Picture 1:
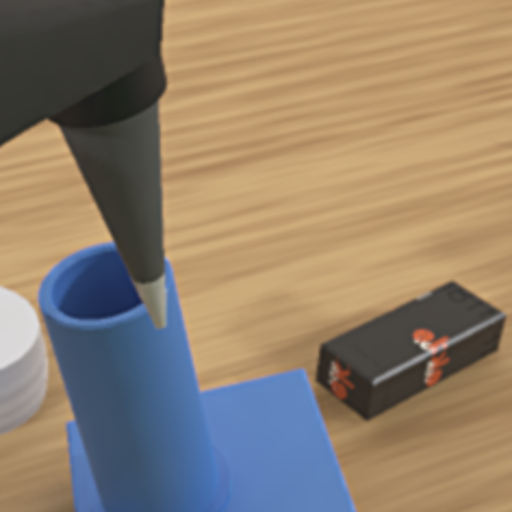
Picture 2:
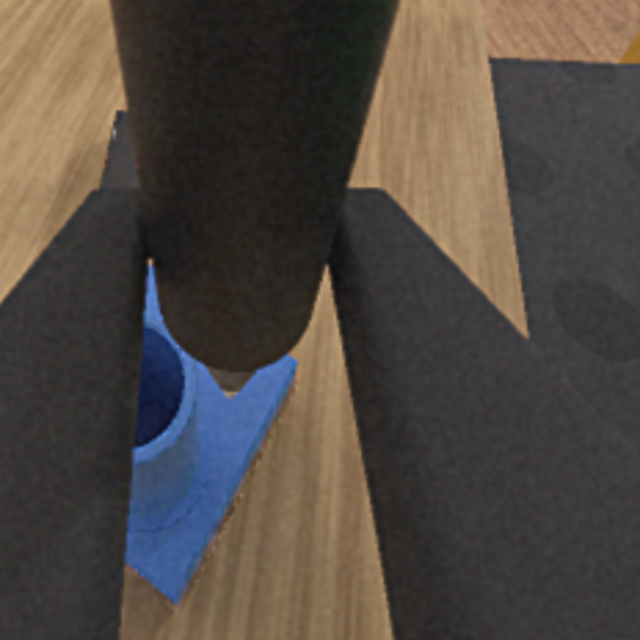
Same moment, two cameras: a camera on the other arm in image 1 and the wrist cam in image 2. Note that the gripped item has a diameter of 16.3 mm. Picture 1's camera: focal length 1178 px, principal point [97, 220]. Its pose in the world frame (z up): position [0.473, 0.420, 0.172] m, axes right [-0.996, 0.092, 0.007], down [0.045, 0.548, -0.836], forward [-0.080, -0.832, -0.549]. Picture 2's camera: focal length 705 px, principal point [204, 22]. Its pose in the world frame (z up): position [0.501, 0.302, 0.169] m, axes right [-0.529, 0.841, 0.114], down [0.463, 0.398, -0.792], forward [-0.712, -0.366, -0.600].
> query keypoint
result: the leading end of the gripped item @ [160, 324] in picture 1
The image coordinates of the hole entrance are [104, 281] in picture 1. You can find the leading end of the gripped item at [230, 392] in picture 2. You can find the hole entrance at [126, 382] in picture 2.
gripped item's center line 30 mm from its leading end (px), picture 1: [117, 148]
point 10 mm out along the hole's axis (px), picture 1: [89, 229]
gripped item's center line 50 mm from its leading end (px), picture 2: [238, 236]
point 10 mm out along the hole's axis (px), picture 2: [119, 361]
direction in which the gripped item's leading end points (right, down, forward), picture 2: [0.01, 0.67, 0.74]
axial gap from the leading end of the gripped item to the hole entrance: 0.2 mm
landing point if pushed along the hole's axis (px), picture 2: [230, 392]
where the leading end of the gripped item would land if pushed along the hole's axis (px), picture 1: [160, 325]

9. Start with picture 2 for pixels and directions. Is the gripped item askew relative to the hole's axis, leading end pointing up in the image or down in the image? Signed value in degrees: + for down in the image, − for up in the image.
0

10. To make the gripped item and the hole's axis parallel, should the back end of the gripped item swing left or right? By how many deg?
0°

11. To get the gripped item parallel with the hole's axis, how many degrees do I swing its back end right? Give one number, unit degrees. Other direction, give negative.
0

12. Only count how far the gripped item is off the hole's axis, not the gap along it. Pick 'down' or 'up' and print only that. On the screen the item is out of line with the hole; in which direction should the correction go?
up

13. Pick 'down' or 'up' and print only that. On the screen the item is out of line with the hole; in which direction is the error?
down

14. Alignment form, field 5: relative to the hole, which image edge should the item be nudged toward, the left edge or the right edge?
Left edge

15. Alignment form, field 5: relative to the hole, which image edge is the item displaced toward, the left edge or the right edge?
Right edge
